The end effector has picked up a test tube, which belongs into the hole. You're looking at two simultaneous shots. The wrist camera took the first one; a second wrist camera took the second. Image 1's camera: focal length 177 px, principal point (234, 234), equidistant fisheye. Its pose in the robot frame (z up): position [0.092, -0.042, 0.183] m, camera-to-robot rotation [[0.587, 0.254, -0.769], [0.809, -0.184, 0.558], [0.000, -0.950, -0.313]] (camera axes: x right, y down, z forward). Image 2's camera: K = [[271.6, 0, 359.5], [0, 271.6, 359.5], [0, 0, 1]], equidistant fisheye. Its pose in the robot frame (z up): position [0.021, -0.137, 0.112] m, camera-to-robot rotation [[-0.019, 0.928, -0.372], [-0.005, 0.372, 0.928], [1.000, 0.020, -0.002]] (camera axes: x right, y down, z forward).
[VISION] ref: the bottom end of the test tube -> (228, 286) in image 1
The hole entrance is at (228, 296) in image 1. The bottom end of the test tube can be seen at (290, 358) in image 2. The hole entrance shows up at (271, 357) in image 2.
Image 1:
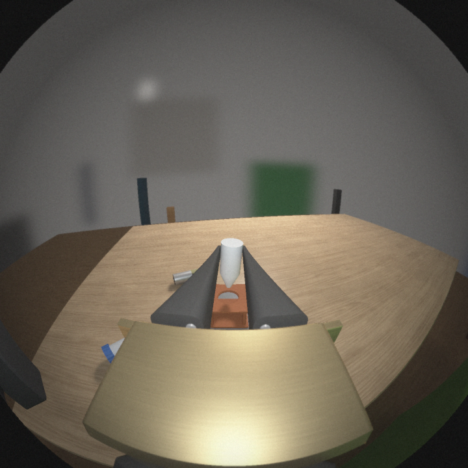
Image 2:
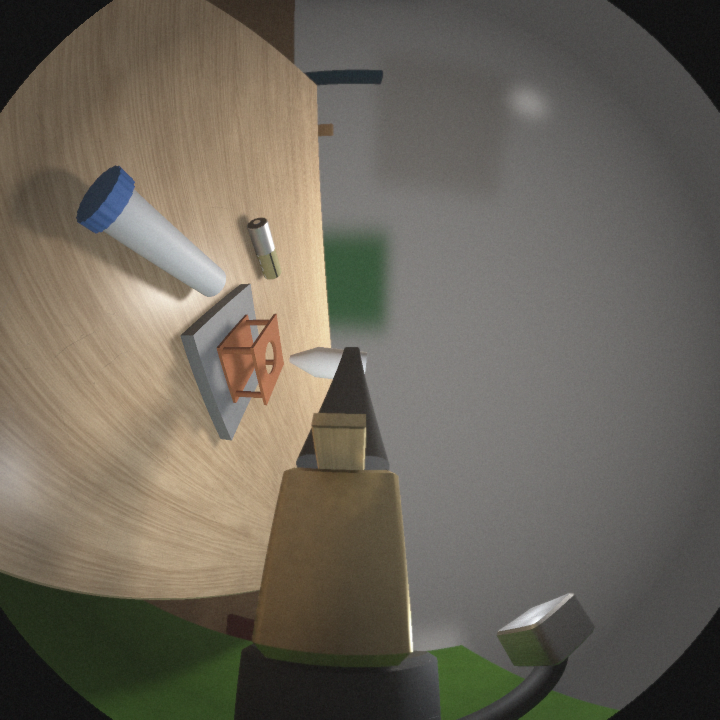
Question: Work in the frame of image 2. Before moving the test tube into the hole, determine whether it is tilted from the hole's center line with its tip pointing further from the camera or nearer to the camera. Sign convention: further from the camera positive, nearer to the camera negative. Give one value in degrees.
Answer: 0
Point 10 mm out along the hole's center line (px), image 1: (228, 290)
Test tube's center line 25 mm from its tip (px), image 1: (229, 269)
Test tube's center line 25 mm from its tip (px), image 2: (321, 362)
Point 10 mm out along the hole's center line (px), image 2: (283, 358)
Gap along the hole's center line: 15.9 mm
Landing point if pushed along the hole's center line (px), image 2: (271, 358)
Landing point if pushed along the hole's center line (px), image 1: (228, 296)
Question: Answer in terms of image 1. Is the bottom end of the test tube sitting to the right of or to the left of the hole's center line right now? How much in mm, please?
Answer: 0.8 mm right
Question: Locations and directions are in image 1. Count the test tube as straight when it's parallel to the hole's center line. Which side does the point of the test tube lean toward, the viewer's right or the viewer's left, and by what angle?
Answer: The viewer's left, 4°
